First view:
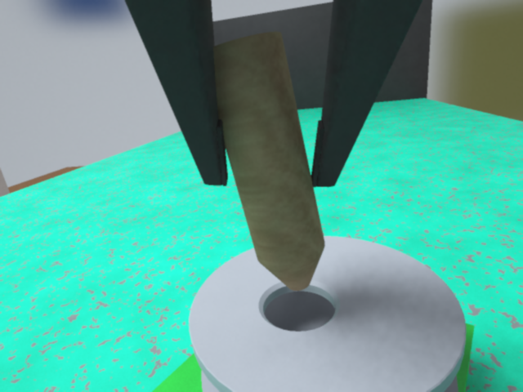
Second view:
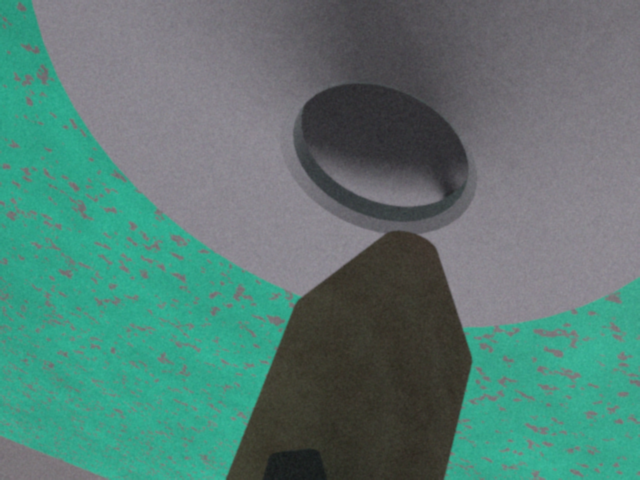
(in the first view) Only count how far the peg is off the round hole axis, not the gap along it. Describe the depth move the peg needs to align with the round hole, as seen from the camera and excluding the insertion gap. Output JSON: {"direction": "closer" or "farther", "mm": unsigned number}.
{"direction": "farther", "mm": 10.5}
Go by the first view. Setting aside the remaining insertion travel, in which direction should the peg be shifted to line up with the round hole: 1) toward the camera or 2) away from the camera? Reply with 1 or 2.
2
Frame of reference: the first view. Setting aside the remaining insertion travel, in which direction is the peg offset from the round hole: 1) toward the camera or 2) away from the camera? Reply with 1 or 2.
1
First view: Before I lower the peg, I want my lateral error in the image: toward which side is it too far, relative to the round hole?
The right.
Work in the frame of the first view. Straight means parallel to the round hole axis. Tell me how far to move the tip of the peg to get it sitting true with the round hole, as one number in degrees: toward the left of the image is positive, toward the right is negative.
8°
